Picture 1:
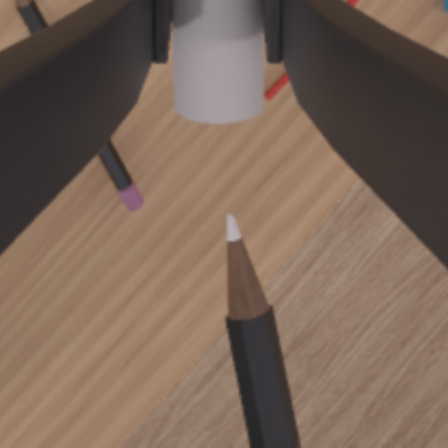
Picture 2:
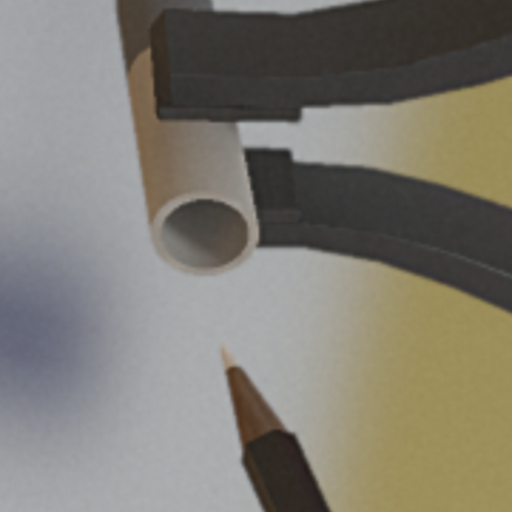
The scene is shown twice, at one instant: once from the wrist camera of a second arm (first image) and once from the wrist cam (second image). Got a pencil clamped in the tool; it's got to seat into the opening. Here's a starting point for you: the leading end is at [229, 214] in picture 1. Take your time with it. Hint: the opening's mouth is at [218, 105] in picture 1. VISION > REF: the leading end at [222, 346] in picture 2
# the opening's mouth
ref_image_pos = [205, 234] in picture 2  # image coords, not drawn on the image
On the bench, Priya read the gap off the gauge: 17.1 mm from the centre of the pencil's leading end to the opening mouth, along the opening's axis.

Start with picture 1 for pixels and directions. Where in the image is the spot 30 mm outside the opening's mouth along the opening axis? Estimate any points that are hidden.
[220, 294]
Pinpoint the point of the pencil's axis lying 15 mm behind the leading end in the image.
[249, 316]
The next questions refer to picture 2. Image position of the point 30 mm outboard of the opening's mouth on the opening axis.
[238, 419]
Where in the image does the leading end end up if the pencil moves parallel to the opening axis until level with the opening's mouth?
[204, 244]
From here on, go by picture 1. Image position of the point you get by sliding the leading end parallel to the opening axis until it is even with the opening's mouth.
[228, 104]
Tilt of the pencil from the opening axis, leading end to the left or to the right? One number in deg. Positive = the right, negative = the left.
-11
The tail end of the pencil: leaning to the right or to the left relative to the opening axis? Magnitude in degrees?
Right, 11°
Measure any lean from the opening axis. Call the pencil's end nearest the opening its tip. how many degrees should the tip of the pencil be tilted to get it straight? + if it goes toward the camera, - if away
+14°
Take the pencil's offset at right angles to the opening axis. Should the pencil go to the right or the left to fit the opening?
It should go to the left.
